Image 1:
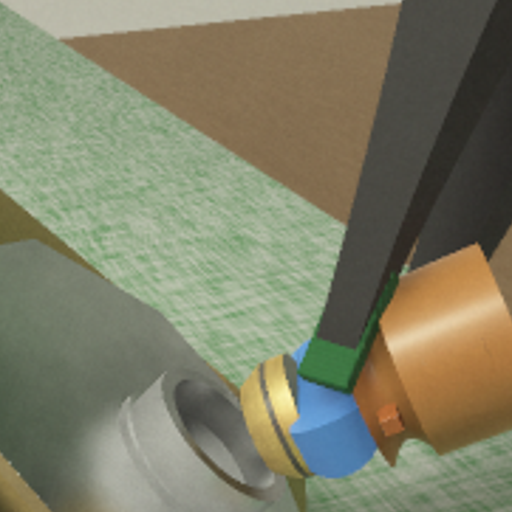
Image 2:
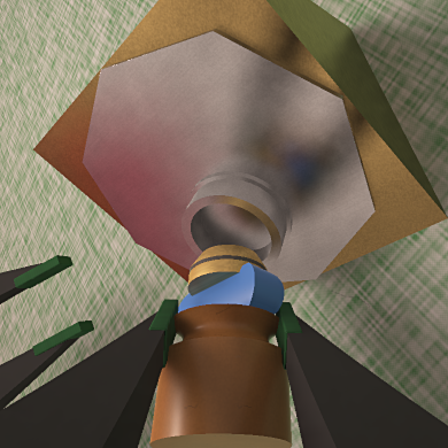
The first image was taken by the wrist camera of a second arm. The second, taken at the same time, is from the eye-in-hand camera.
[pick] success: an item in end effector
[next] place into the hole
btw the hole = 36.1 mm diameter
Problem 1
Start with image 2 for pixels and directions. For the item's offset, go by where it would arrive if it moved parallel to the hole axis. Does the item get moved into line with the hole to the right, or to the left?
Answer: left
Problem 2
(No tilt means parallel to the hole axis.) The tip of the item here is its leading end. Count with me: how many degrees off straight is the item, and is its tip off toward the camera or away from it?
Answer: 10 degrees, toward the camera.
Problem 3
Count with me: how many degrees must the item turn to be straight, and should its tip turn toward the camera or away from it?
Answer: 10 degrees, away from the camera.
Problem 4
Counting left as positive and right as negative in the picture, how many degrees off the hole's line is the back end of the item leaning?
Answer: -18°
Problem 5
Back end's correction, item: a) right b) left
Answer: b
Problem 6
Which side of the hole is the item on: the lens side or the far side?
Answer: the far side
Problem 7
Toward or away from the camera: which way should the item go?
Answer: Toward the camera
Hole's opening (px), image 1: [225, 432]
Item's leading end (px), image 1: [260, 429]
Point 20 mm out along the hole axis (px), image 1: [279, 384]
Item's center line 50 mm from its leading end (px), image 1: [446, 355]
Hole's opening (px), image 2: [230, 237]
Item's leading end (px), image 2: [229, 259]
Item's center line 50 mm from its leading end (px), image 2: [223, 389]
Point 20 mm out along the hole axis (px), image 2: [215, 271]
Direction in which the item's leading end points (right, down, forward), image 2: [0.00, -0.77, 0.64]
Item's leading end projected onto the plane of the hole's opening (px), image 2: [234, 246]
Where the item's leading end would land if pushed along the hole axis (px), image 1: [239, 448]
